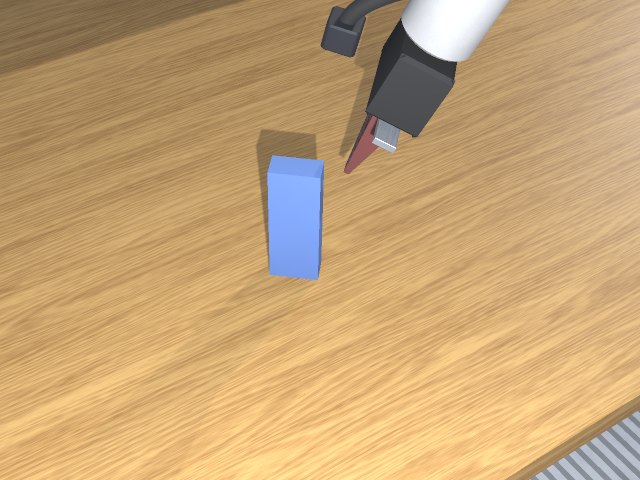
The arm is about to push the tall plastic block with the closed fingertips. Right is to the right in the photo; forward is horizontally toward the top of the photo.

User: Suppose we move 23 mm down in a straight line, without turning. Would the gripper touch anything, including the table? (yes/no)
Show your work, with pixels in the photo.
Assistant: Path of the gripper's tip: (347, 169) to (346, 189)
Height above the table: 84 mm to 61 mm
Nothing is in the way.
Answer: no
